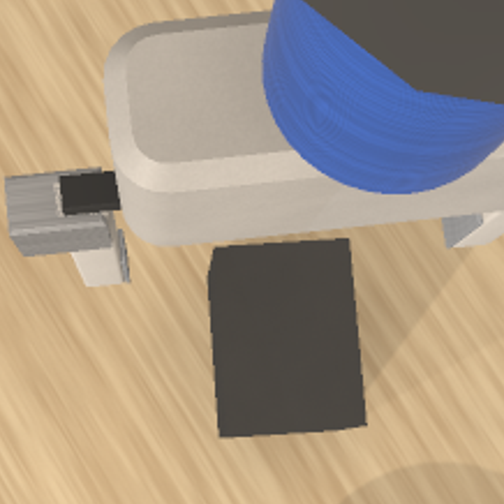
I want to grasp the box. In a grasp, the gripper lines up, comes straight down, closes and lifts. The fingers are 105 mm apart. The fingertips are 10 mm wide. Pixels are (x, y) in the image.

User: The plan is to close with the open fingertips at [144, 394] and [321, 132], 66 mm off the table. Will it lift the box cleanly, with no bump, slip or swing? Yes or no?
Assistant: No
